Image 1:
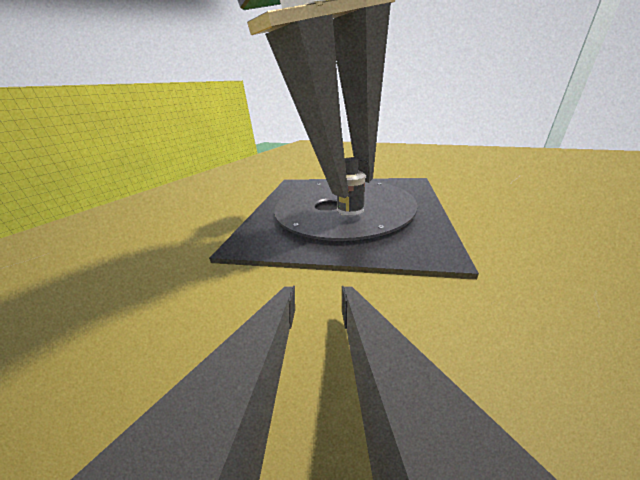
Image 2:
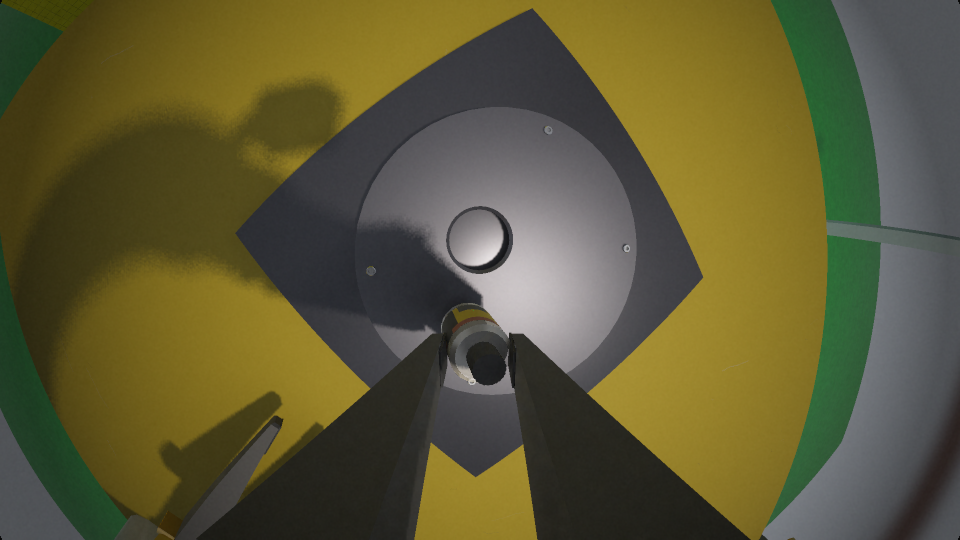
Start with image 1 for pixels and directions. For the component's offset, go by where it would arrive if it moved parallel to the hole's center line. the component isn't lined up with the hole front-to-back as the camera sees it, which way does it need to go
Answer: back, away from the camera
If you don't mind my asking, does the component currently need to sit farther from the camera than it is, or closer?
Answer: farther
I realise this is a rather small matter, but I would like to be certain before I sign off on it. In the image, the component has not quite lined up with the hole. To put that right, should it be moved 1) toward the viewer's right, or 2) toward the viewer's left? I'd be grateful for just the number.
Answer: 2
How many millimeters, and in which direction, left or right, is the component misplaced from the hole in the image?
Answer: 22 mm, right
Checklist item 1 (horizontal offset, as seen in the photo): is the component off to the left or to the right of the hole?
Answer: Right
